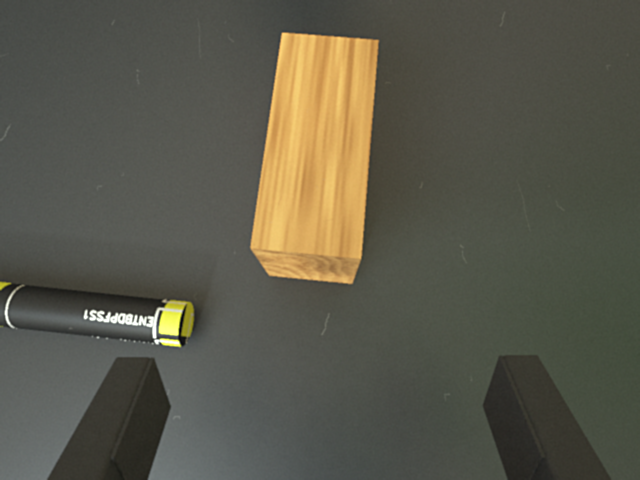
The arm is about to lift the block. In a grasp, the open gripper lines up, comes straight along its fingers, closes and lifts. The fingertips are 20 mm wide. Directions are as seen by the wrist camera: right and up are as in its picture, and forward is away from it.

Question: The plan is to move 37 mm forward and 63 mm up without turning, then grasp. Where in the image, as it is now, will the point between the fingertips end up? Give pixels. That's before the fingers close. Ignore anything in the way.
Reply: (323, 159)

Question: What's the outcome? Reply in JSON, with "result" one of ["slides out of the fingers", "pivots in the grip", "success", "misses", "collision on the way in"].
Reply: {"result": "success"}

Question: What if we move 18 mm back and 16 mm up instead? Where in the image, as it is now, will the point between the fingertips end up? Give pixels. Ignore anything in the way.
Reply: (327, 335)
